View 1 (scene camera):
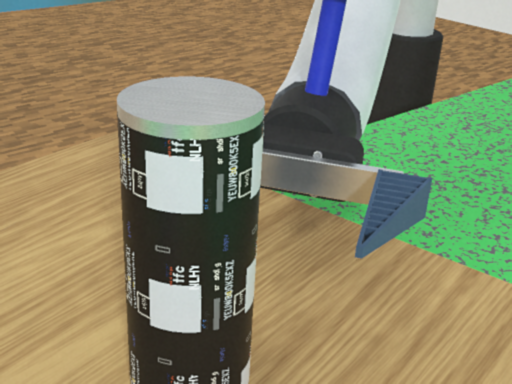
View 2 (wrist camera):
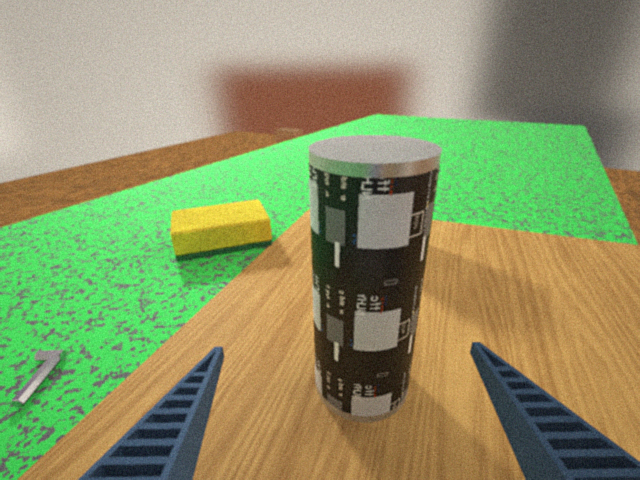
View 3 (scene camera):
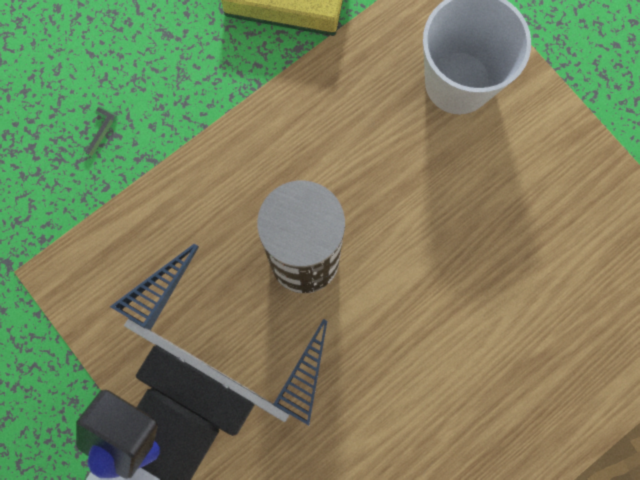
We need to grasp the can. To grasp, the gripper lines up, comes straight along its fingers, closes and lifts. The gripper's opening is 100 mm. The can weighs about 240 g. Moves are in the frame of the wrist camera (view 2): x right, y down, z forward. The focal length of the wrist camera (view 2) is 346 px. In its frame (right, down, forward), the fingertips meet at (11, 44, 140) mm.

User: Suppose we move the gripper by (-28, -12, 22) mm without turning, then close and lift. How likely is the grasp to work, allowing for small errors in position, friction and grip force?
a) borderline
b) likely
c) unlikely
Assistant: c
